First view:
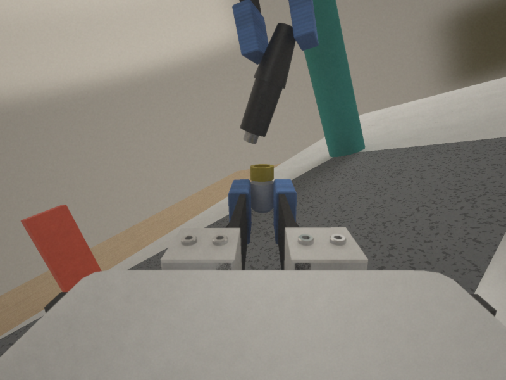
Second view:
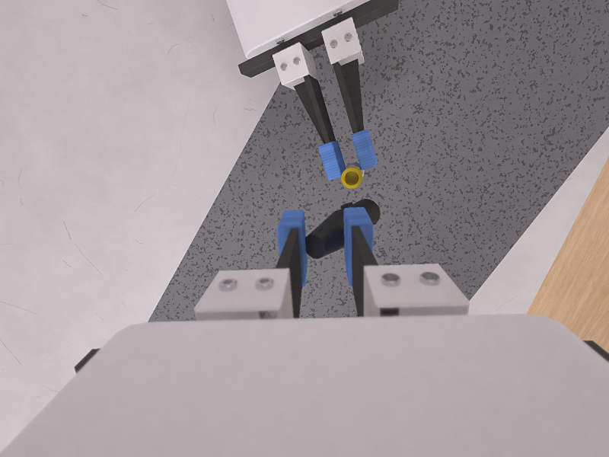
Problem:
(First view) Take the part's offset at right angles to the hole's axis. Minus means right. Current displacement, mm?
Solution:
6.4 mm
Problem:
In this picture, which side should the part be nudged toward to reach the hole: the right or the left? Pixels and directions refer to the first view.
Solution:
It should be nudged toward the right.
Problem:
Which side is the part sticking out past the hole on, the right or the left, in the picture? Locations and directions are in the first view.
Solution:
left
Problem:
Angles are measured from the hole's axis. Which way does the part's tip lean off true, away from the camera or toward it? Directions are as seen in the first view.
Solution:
Away
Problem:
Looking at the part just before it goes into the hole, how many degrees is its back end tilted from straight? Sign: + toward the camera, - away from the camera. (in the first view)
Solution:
+6°
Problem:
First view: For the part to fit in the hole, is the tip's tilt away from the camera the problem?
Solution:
Yes
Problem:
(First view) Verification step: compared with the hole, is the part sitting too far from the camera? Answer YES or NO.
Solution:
YES
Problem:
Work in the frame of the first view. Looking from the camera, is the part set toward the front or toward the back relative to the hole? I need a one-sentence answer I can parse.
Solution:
It is set toward the back.
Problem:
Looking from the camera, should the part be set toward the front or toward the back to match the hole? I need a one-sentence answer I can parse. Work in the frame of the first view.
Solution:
It should be set toward the front.
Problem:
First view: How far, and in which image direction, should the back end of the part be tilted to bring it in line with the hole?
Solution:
20° to the left
